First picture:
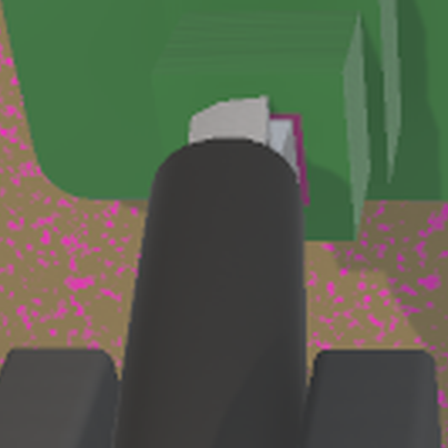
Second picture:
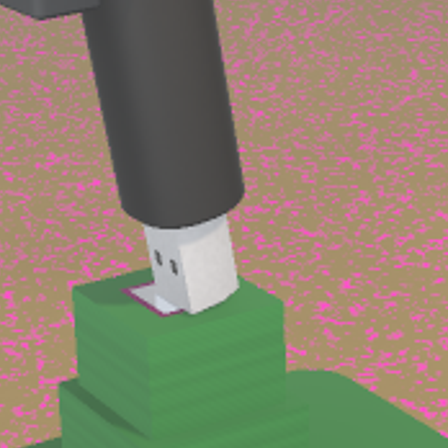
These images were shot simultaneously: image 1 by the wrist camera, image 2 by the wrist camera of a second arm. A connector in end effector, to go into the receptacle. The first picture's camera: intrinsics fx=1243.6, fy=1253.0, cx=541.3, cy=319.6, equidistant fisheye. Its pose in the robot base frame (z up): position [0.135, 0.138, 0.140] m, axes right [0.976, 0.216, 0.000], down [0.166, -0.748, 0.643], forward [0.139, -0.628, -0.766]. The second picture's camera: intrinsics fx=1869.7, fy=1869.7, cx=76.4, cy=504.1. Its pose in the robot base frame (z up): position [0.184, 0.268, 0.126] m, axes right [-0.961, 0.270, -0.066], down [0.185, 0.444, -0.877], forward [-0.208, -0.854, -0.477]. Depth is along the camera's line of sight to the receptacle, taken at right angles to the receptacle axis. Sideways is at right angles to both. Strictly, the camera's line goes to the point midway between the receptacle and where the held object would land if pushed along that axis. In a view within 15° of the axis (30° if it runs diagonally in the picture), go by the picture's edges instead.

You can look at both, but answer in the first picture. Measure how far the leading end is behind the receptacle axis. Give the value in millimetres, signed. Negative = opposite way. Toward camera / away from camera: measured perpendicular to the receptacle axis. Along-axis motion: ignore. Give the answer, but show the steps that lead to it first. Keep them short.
The first picture: leading end at [234, 136], receptacle at [255, 160]
The second picture: leading end at [200, 293], receptacle at [176, 294]
Let g be the gap along the axis, d the offset away from the first picture's camera, and s the offset to the right in the first picture
s ≈ -2.7 mm
In the first picture it looks -1.5 mm out along the axis: 0.57 g + 0.82 d + 0.02 s = -1.5
In the second picture it looks -0.1 mm out along the axis: 0.93 g + 0.38 d - 0.04 s = -0.1
Solving: g = 0.7 mm, d = -2.2 mm
=> -2.2
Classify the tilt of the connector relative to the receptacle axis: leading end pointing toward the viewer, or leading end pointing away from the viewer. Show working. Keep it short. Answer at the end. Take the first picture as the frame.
If it were straight, the connector would be seen about 34° from end-on
It's seen about 31° from end-on
Its back end leans 34 - 31 = 3° toward the viewer, so its leading end points away from the viewer
=> away
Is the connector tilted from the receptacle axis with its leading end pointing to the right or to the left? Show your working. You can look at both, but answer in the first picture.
Leading end at [234, 136]
30 mm back along its center line: [219, 342]
If it were straight, that would be at [158, 347]
The difference has a component of 55.8 px to the right
At about 13.11 px/mm, that's 55.8 / 13.11 = 4.3 mm
Its back end leans asin(4.3 / 30) = 8° that way, so its leading end points to the left
=> left
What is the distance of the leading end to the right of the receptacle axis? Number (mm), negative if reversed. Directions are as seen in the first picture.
-2.7
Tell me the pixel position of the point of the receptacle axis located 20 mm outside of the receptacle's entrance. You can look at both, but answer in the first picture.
[212, 291]
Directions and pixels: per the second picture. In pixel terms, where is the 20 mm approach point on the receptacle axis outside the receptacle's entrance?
[169, 131]
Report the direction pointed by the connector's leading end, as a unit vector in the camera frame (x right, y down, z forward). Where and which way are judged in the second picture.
[0.20, 0.82, 0.54]
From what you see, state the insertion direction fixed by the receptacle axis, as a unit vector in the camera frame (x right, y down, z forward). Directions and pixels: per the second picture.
[0.07, 0.88, 0.48]
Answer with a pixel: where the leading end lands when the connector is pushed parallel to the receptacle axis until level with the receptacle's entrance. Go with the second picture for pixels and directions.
[201, 299]
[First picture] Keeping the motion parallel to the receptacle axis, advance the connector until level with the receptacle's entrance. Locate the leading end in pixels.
[235, 132]
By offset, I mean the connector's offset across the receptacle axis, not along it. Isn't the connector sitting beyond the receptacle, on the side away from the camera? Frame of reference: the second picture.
No
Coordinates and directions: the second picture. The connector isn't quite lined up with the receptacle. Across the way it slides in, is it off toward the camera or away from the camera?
toward
